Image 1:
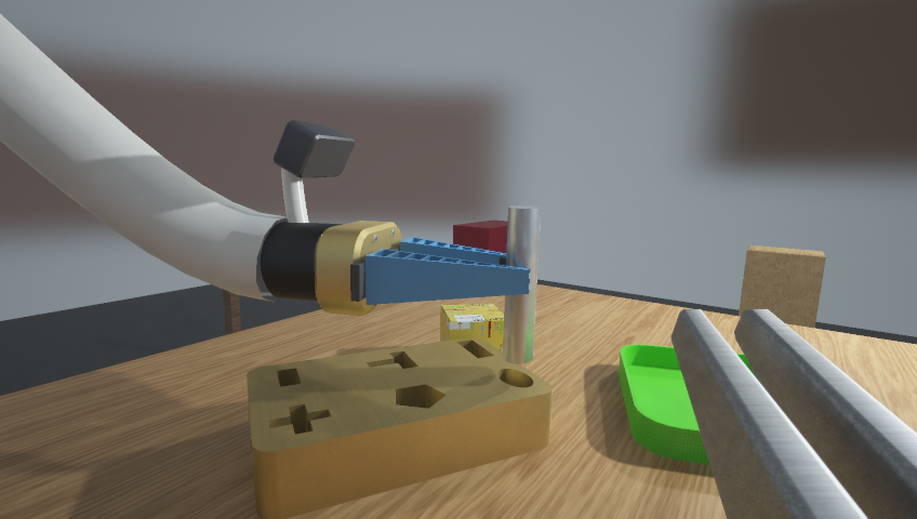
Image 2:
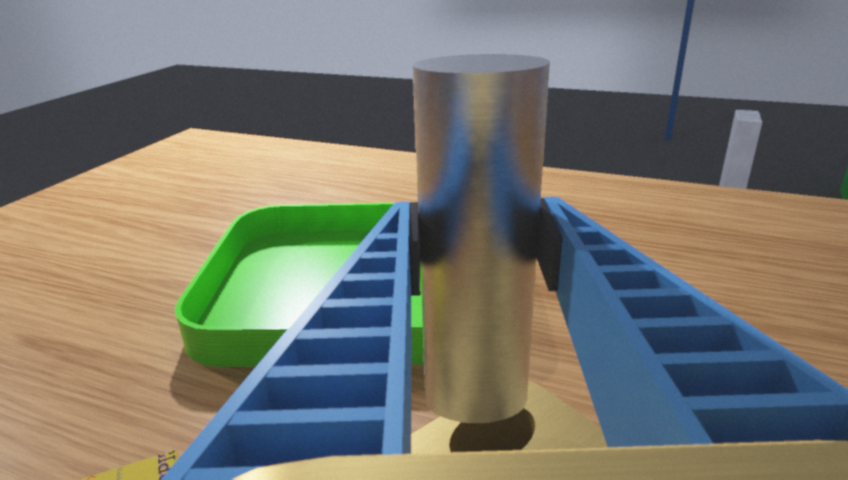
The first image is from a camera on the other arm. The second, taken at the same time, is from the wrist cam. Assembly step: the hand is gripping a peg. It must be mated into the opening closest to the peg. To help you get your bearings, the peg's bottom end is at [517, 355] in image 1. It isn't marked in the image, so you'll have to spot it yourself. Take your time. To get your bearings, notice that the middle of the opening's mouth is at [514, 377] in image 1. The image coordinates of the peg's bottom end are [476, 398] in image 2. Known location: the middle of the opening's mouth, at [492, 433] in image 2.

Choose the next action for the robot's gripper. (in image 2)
Twist the peg 37.0° anticlockwise, as seen from its tail end. Shift the peg 5.4 mm to the right. Then guide it straight in.
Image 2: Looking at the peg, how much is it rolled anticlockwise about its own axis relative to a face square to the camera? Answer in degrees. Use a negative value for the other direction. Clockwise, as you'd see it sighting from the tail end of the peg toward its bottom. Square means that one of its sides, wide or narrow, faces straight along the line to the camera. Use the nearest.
5.9
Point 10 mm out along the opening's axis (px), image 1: [515, 363]
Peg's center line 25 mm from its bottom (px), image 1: [519, 319]
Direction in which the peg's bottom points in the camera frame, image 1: [-0.02, 0.98, 0.17]
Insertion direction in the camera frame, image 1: [-0.02, 0.98, 0.17]
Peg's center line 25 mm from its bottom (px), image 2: [477, 330]
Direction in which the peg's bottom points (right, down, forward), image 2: [0.03, 0.88, 0.47]
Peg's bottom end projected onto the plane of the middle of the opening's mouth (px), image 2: [475, 431]
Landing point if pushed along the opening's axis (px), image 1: [517, 374]
